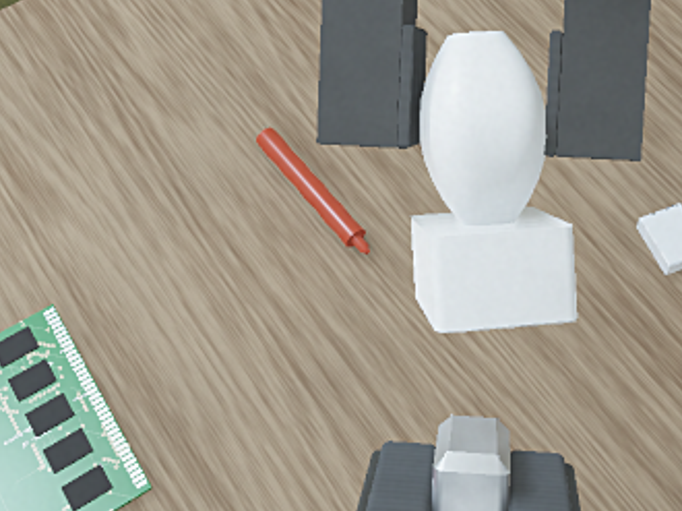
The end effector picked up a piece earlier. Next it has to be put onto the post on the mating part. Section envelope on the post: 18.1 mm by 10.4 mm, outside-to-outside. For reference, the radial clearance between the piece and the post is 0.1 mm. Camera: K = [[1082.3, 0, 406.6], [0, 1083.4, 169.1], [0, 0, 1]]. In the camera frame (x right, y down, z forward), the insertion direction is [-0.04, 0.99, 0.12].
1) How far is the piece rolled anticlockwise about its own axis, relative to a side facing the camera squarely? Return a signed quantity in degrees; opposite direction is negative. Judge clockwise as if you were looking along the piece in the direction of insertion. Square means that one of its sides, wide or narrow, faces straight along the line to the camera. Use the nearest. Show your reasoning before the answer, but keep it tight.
Across its leading end, its midline runs from (424, 314) to (556, 303)
Square to the camera, that would run from (424, 312) to (558, 305)
So it's rolled about 9° anticlockwise
Answer: +9
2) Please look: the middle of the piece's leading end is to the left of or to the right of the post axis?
Right
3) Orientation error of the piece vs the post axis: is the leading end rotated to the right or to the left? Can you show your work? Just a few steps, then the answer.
Leading end at (491, 309)
30 mm back along its center line: (479, 118)
If it were straight, that would be at (501, 119)
The difference has a component of 21.6 px to the left
At about 6.47 px/mm, that's 21.6 / 6.47 = 3.3 mm
Its back end leans asin(3.3 / 30) = 6° that way, so its leading end points to the right
Answer: Right
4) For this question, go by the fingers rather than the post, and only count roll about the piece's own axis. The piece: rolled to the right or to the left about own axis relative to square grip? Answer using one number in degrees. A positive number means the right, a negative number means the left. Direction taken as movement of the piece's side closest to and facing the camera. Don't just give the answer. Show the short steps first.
Across its leading end, its midline runs from (424, 314) to (556, 303)
Square in the fingers, that would run from (424, 311) to (558, 306)
So it's rolled about 14° to the right
Answer: +14
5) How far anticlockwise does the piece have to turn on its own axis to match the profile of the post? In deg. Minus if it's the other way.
-10
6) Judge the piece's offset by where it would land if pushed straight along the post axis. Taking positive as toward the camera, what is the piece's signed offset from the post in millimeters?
-20.5 mm
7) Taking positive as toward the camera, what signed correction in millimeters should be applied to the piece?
+20.5 mm
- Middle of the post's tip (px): (473, 434)
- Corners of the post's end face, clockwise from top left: (451, 414), (498, 417), (498, 455), (446, 451)
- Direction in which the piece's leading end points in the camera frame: [0.06, 1.00, 0.07]
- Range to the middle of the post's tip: 15.7 cm
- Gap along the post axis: 12.9 mm
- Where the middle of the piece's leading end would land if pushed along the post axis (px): (486, 388)
